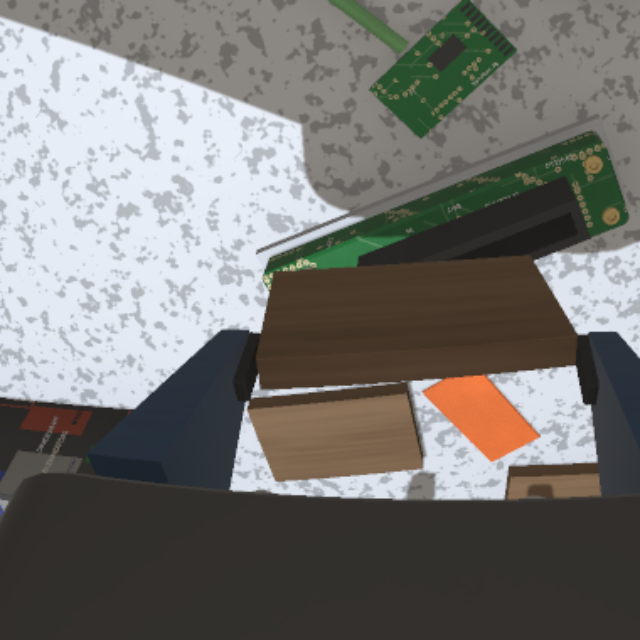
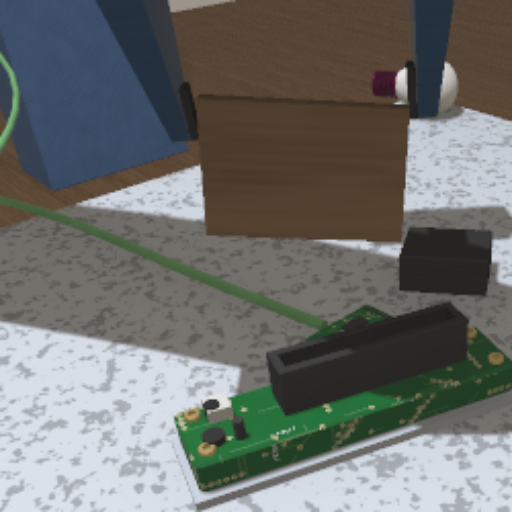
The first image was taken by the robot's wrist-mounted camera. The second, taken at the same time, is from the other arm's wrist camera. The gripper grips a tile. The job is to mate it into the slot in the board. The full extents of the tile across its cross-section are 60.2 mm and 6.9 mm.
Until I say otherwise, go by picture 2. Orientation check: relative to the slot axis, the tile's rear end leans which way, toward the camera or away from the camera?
Away
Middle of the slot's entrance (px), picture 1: x=472, y=263
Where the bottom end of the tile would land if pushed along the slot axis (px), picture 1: x=405, y=220
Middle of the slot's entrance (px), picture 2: x=369, y=334
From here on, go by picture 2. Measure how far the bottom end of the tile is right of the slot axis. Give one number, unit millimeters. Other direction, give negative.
-17.7
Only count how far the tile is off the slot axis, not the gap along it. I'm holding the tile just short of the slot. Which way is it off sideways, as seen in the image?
Left.
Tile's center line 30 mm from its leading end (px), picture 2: x=304, y=136
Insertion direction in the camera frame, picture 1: [-0.05, -0.42, 0.91]
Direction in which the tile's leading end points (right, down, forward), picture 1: [-0.14, -0.32, 0.94]
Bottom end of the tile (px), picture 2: x=305, y=235
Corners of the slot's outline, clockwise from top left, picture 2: x=277, y=354, x=446, y=306, x=456, y=316, x=285, y=366
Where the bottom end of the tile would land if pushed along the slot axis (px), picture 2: x=314, y=315
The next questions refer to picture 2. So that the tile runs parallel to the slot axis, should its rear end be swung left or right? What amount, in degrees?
Left, 5 deg
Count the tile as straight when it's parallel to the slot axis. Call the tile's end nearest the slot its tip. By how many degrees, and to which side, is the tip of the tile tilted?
5° to the left
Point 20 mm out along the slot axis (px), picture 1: x=477, y=302
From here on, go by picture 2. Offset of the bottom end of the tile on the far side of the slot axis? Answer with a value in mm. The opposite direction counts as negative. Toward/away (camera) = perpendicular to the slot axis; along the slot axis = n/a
14.5
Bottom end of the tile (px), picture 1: x=403, y=276
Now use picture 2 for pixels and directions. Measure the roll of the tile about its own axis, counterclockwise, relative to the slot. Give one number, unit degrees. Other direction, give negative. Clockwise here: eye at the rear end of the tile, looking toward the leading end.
-22
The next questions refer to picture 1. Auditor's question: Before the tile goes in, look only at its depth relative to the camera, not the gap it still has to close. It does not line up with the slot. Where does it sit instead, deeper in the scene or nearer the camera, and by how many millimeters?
Nearer the camera, 14.6 mm
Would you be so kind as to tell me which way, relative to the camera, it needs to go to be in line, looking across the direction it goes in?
Away from the camera
